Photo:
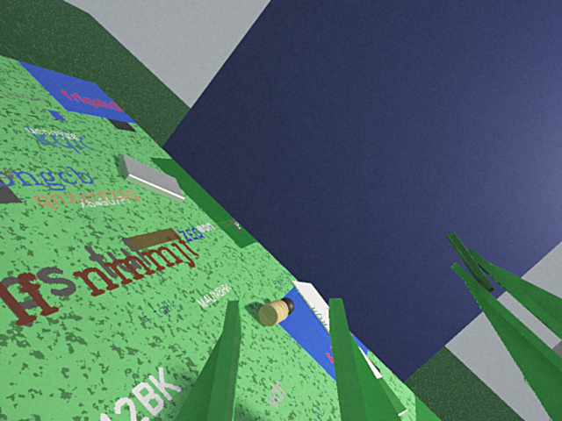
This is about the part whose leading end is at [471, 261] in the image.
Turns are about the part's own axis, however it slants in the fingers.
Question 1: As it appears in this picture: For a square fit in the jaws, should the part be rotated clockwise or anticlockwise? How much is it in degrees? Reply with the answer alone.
anticlockwise, 13°
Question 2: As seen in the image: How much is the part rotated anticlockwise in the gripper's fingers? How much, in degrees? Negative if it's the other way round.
-13
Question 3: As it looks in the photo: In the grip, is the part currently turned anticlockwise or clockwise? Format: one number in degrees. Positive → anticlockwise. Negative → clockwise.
-13
